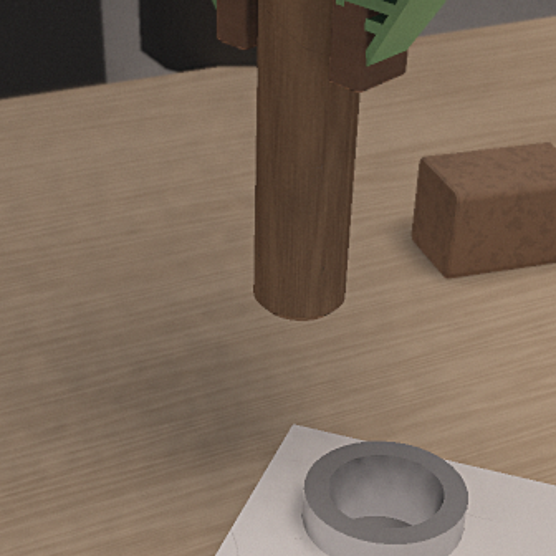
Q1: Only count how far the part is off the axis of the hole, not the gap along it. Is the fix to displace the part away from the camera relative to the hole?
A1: No
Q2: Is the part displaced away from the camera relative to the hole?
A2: Yes
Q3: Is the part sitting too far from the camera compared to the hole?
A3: Yes
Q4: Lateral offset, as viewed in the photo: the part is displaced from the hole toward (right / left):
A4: Left
